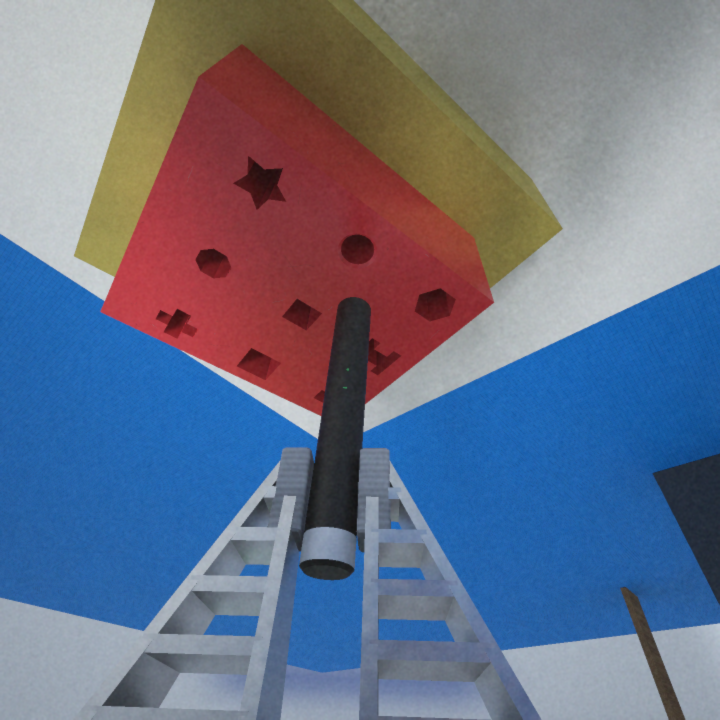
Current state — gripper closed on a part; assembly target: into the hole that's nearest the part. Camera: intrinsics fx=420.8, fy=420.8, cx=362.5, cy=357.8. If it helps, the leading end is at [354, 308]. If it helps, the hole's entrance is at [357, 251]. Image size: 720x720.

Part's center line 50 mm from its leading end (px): [342, 422]
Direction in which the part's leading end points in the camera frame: [0.05, -0.73, 0.68]
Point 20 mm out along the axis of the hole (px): [355, 279]
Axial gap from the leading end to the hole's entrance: 30.1 mm
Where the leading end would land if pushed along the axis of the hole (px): [357, 263]
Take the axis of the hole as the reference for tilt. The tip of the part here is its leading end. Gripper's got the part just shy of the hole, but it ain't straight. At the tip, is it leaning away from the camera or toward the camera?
Toward
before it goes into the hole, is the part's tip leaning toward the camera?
yes
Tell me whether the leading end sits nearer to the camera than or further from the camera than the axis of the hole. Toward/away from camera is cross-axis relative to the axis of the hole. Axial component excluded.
Further
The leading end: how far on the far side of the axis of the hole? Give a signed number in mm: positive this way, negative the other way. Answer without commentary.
5.7
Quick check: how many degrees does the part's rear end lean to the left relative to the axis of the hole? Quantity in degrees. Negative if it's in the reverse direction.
1
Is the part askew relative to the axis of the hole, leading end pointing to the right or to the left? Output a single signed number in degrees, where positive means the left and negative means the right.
-1
